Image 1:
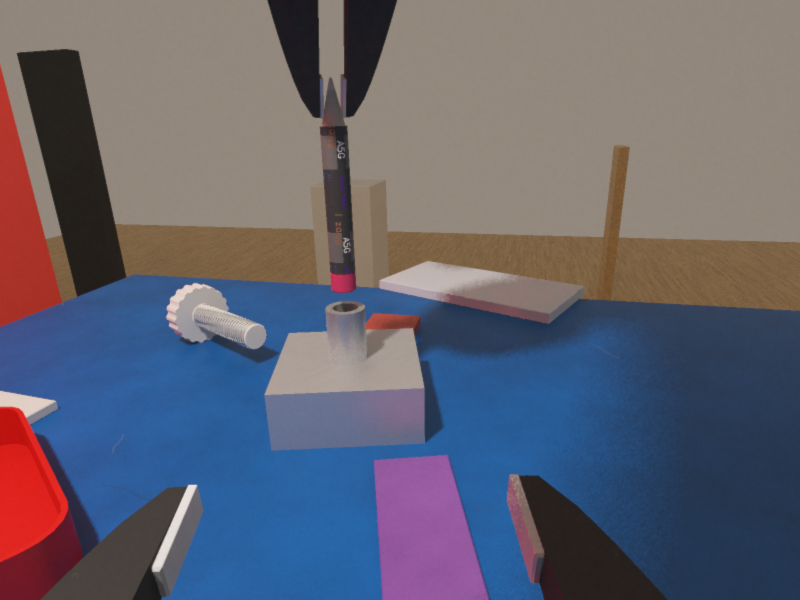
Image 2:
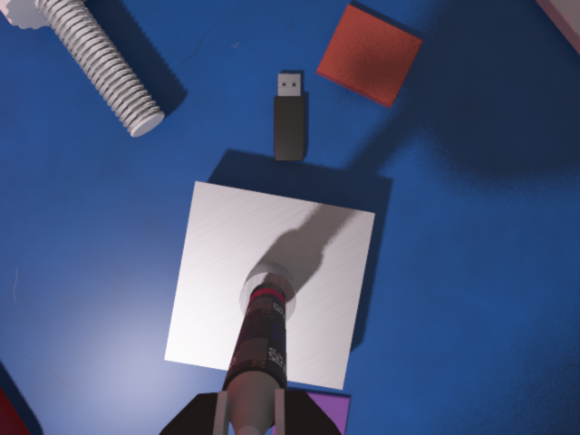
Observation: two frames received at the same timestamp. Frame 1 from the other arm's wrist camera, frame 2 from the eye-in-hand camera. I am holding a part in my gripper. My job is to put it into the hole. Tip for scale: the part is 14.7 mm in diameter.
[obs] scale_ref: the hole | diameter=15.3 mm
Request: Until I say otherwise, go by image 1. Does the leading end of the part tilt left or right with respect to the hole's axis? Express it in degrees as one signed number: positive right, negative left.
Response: 0
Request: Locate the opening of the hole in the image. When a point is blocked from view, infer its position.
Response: (345, 307)
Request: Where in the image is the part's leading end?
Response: (344, 289)
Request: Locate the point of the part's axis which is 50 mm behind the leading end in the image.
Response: (338, 204)
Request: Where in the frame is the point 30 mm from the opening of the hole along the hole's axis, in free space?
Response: (342, 258)
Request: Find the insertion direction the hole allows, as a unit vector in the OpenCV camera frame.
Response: [0.03, 0.94, 0.34]
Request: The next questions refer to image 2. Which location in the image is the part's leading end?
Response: (266, 306)
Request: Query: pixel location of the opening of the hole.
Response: (267, 300)
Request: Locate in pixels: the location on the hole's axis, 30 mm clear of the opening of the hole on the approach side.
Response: (265, 317)
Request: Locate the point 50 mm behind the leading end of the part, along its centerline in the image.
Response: (261, 343)
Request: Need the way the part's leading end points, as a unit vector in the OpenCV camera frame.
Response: [-0.02, -0.05, 1.00]
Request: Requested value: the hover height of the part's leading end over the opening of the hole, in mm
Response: 11.2 mm
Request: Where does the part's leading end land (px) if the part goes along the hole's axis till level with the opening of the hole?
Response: (267, 300)
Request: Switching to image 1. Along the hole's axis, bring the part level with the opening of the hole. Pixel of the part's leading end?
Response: (345, 307)
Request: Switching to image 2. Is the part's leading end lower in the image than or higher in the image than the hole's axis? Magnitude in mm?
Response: Higher, 0.1 mm
